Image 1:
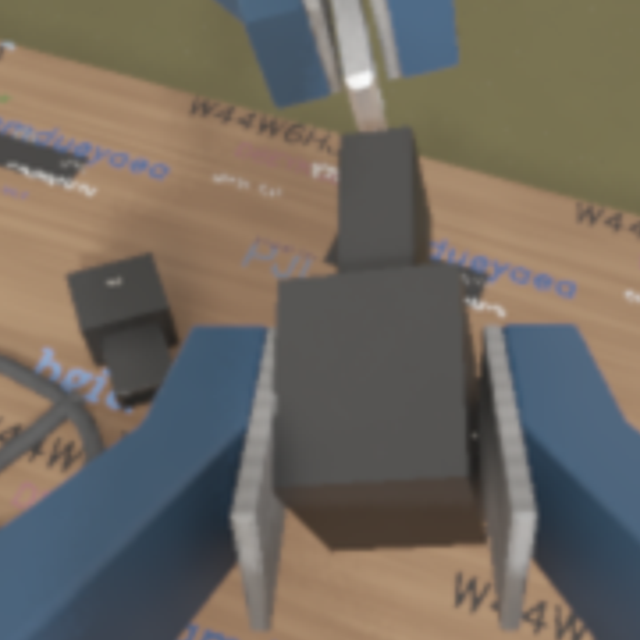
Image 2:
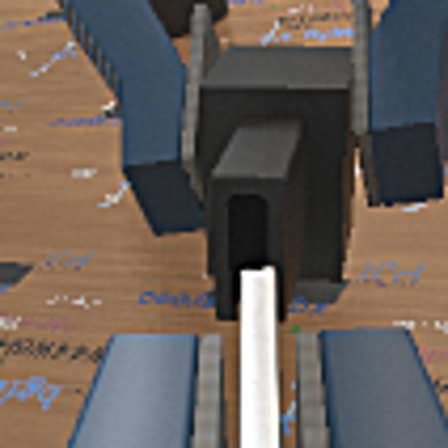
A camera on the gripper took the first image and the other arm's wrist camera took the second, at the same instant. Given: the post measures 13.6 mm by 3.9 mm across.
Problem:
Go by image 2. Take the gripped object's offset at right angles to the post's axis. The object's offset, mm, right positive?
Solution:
-1.2 mm
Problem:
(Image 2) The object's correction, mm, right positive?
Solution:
1.2 mm
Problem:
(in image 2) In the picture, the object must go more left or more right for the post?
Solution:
More right
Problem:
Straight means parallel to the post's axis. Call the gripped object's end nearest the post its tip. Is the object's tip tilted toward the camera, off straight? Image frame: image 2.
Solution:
Yes.
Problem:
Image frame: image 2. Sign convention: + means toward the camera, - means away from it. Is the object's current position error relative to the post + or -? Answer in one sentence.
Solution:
The error is +.
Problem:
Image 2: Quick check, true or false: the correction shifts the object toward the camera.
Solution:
False
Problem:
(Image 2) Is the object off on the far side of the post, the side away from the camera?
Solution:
No
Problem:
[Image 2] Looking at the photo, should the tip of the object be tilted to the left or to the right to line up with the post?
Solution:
To the right.
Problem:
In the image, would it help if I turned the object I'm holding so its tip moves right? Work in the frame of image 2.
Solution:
Yes
